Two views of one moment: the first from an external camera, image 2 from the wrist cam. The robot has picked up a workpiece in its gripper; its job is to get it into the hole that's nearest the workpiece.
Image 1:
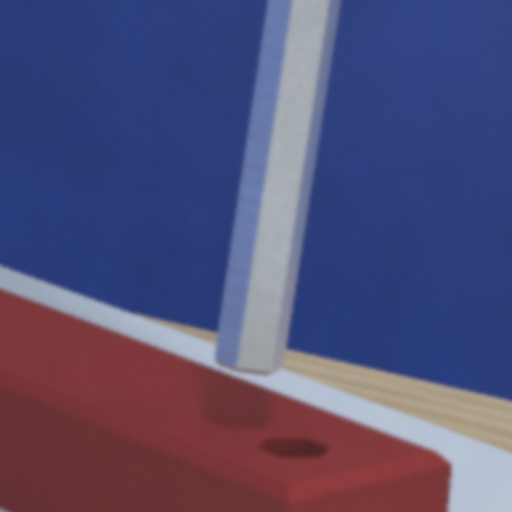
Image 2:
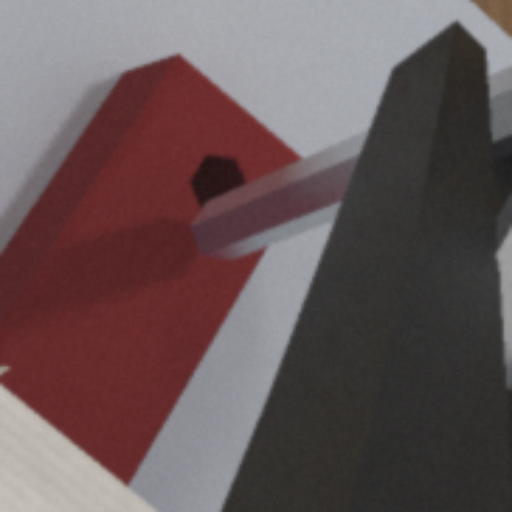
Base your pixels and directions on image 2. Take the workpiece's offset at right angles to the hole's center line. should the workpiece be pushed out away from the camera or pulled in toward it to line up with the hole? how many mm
pushed out away from the camera, 5.1 mm

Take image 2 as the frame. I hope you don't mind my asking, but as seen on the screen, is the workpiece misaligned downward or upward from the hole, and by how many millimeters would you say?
Downward, 5.1 mm

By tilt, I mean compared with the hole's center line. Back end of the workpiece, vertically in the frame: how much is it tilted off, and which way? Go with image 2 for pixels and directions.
5.1°, up

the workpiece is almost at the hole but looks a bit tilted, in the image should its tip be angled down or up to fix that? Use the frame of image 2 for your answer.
its tip should be angled up.

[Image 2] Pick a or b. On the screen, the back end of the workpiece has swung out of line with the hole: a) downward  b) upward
b

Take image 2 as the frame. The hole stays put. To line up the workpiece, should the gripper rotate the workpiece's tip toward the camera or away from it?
Rotate the tip 5.7° toward the camera.

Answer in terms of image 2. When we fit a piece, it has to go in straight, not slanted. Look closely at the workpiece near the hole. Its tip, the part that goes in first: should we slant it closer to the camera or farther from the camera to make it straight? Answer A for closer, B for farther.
A
